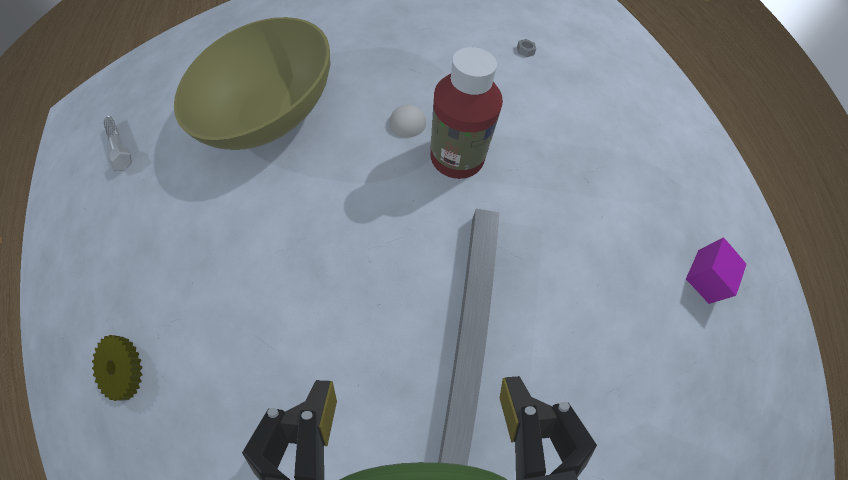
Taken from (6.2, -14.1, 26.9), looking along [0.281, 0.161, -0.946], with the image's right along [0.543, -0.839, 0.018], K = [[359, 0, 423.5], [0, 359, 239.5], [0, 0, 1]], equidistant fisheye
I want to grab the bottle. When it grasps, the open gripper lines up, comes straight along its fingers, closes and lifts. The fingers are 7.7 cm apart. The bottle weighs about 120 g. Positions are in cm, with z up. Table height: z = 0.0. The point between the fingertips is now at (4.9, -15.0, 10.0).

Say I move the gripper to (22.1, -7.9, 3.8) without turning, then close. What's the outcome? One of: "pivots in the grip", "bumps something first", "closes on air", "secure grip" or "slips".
secure grip

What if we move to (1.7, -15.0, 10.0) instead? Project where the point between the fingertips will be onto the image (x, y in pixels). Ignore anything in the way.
(381, 447)

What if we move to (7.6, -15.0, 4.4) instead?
(442, 346)

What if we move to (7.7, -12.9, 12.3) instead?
(414, 311)

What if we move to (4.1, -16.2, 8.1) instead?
(429, 414)

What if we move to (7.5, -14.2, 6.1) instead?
(432, 340)

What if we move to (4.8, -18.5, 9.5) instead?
(479, 430)

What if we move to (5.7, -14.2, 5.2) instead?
(414, 366)

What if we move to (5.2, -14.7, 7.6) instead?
(417, 381)
